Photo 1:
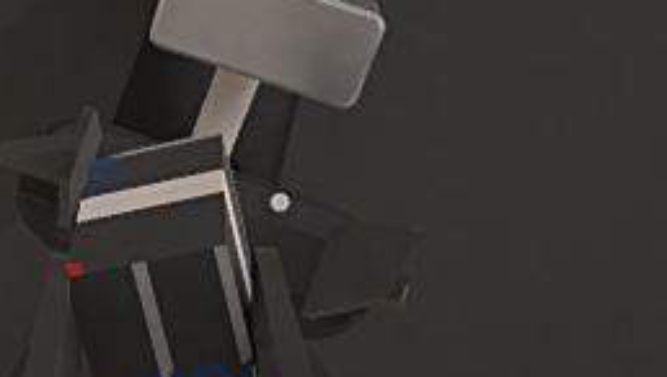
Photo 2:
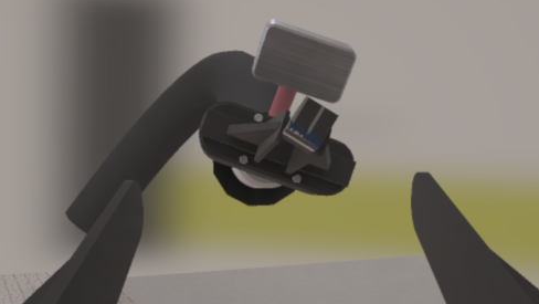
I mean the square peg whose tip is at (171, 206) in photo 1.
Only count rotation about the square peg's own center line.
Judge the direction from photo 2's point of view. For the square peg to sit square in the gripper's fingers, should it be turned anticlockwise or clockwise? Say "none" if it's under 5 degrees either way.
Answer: Anticlockwise
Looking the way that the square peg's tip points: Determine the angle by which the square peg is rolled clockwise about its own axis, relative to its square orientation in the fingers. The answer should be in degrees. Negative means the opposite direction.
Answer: -12
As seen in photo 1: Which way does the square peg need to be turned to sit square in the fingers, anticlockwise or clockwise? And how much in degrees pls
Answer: 12 degrees clockwise
